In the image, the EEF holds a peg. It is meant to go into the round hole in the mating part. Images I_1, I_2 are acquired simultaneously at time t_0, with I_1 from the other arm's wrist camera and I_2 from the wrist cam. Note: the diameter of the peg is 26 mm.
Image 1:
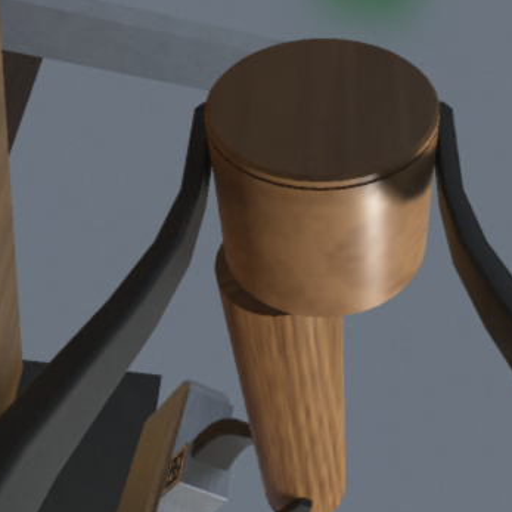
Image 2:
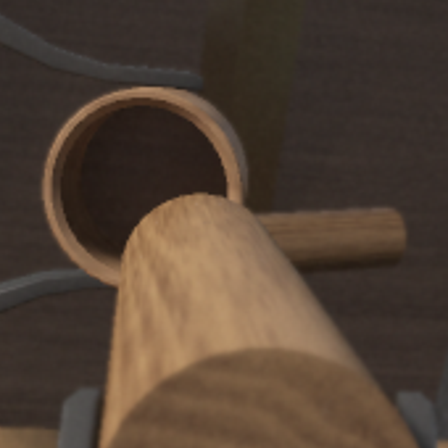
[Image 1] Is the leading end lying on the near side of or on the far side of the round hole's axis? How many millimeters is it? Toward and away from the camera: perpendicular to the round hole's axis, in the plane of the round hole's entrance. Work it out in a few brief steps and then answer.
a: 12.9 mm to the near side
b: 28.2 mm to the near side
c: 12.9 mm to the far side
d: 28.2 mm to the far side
Leading end at (278, 260), round hole at (325, 236)
Gap along the axis ≈ 20.4 mm
Pushed straight in, it lands at (272, 188)
Its miss has a component of 50.8 px to the far side
Scale that way ≈ 3.93 px/mm
Offset = 50.8 / 3.93 = 12.9 mm
=> c
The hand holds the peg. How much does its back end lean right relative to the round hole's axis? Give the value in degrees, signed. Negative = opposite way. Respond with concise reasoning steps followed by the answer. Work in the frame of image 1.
Leading end at (278, 260)
50 mm back along its center line: (292, 377)
If it were straight, that would be at (289, 395)
The difference has a component of 3.8 px right
At about 4.01 px/mm, that's 3.8 / 4.01 = 0.9 mm
Its back end leans asin(0.9 / 50) = 1° that way, so its leading end points left
=> 1
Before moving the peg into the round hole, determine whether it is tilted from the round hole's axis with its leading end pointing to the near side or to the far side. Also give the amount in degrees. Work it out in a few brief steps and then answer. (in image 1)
Leading end at (278, 260)
50 mm back along its center line: (292, 377)
If it were straight, that would be at (289, 395)
The difference has a component of 17.2 px to the far side
At about 3.57 px/mm, that's 17.2 / 3.57 = 4.8 mm
Its back end leans asin(4.8 / 50) = 6° that way, so its leading end points to the near side
=> Near side, 6 degrees
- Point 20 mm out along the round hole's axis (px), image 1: (326, 307)
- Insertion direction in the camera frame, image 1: [0.00, -0.77, -0.64]
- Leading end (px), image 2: (201, 275)
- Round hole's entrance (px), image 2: (143, 193)
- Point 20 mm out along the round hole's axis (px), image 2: (130, 205)
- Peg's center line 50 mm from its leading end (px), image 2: (216, 335)
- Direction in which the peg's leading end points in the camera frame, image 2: [-0.09, -0.29, 0.95]
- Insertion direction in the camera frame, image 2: [0.01, -0.29, 0.96]
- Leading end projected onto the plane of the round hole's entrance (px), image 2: (207, 257)
